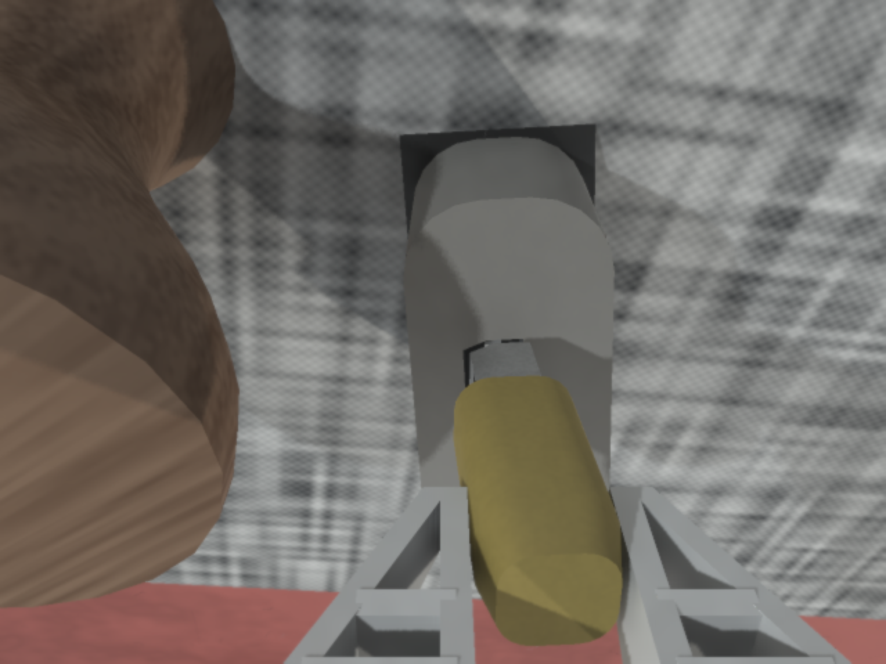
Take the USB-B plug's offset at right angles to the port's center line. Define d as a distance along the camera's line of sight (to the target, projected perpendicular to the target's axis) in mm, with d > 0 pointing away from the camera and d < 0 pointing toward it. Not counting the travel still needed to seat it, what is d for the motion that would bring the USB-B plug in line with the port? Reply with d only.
3.3

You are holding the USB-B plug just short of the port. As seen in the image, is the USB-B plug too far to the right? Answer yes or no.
Yes

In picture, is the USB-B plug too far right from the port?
Yes

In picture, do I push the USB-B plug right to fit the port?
No

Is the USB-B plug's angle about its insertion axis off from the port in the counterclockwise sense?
No.

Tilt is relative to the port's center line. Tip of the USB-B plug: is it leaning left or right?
Left.
